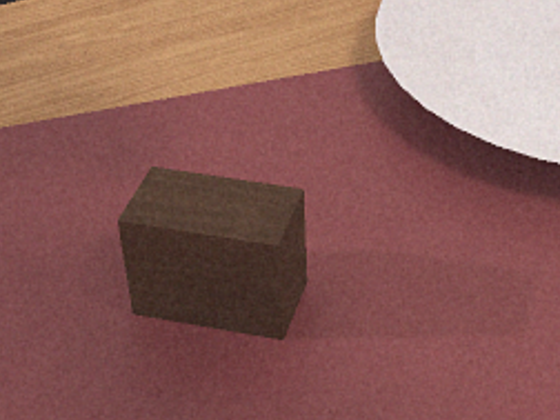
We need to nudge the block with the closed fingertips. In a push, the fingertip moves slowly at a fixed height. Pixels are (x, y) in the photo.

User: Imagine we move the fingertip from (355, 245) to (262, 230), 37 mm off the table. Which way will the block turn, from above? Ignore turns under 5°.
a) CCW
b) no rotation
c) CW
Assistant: b
